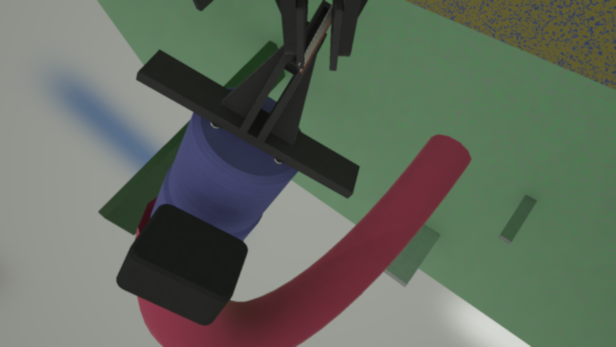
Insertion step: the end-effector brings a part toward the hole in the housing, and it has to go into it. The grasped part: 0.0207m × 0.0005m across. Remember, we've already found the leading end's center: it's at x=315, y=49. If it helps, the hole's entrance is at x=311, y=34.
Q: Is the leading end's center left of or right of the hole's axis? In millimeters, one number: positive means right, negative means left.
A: 1.3
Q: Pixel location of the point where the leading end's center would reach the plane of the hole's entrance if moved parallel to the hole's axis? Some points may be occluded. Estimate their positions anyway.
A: x=315, y=49
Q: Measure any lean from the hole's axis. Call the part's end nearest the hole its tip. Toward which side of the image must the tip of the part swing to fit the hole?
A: Left
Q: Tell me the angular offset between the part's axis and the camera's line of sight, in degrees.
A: 9°
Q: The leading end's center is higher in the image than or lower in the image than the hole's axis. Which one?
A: lower
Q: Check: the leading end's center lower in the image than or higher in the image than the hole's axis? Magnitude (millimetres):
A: lower, 5.3 mm
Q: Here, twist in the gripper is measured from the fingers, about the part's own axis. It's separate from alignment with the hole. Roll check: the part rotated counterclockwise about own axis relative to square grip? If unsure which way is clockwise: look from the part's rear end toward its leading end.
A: no
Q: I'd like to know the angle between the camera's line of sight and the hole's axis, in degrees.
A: 14°
